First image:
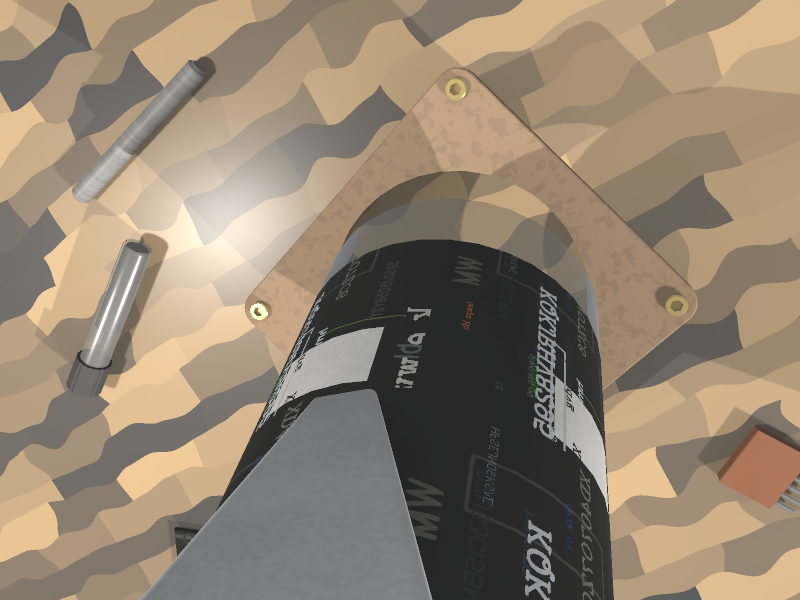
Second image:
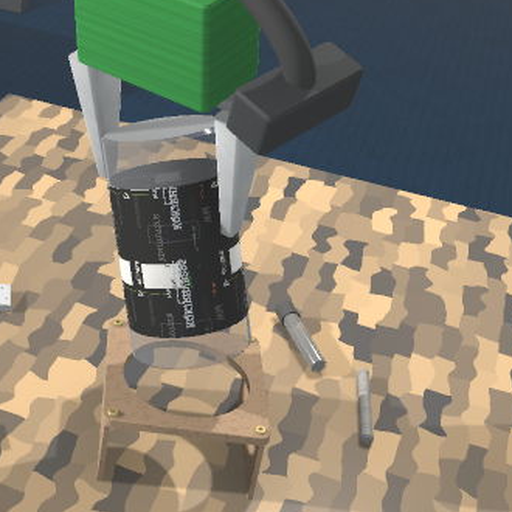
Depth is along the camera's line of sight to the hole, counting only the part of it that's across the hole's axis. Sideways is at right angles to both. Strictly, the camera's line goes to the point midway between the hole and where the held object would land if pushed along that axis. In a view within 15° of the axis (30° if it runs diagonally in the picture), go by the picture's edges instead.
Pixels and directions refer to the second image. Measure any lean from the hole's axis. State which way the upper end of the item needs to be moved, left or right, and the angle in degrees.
Right, 17 degrees

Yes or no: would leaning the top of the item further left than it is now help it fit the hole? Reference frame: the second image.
no

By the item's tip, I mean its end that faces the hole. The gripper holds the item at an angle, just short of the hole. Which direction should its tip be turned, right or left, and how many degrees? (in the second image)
Left, 17 degrees

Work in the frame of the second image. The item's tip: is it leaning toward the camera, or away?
toward

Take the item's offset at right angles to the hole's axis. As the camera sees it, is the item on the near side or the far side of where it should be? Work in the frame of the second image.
the near side

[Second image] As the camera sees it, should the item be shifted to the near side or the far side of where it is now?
the far side

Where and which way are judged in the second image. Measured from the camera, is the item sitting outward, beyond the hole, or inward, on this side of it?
Inward
